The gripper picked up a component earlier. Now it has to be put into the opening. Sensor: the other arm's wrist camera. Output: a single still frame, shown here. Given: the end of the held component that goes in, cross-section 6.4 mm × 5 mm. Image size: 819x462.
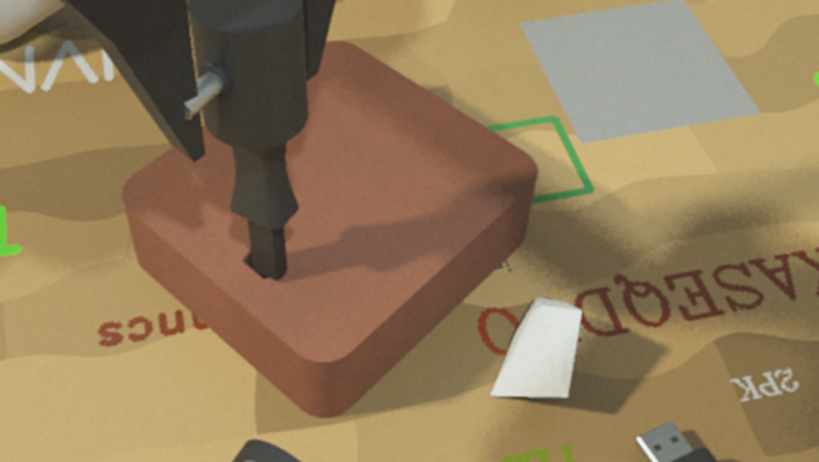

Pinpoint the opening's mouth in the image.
(261, 262)

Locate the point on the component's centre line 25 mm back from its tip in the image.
(260, 169)

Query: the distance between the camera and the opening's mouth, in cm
19.9 cm

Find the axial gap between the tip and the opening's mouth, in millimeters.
0

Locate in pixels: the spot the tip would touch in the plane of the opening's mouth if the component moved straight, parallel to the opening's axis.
(270, 271)

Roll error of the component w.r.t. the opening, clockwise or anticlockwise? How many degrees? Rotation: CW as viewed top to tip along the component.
12° anticlockwise

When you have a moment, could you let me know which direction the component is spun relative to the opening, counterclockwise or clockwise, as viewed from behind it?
Counterclockwise

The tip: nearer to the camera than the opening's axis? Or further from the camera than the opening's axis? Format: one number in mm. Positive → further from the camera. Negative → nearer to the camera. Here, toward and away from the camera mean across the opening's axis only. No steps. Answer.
-2

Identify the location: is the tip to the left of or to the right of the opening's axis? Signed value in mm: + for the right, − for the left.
1

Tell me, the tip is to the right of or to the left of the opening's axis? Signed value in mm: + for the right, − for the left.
1

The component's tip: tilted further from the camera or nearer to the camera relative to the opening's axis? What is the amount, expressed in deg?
6° nearer

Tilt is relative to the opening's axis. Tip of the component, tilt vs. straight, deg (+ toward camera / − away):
6°
